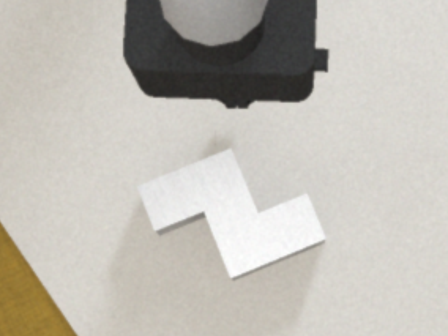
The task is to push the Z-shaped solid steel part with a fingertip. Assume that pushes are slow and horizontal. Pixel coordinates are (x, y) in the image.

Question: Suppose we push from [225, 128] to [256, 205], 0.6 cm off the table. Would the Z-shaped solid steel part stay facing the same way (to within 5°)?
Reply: No
